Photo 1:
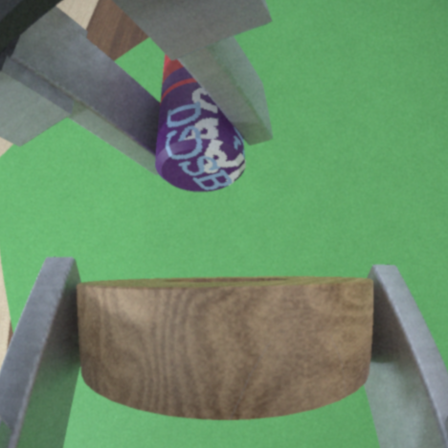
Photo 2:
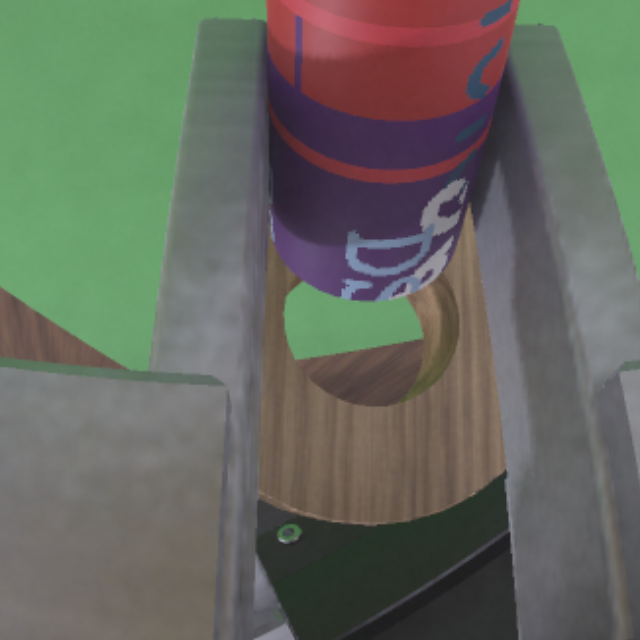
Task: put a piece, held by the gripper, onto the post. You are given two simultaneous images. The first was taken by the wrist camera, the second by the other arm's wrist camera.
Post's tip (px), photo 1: [200, 172]
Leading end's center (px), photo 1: [225, 279]
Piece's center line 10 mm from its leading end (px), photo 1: [225, 330]
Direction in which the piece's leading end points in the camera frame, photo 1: [-0.02, -1.00, -0.02]
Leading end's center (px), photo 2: [374, 317]
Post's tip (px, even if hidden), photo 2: [363, 230]
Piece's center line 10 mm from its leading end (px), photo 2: [358, 333]
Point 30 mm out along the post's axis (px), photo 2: [345, 361]
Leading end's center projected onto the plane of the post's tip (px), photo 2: [395, 204]
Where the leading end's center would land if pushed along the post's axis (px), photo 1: [222, 175]
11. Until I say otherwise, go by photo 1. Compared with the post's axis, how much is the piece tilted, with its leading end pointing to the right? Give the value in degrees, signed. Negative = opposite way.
-1
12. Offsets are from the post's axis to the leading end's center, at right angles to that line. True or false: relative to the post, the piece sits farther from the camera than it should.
True
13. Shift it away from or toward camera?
Toward
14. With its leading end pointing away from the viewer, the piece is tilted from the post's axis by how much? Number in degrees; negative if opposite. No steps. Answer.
-19
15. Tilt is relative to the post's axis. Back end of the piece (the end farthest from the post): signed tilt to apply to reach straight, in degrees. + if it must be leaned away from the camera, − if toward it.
-19°
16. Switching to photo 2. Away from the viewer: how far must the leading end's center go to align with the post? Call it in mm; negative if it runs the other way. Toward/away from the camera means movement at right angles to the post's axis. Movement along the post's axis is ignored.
-4.2
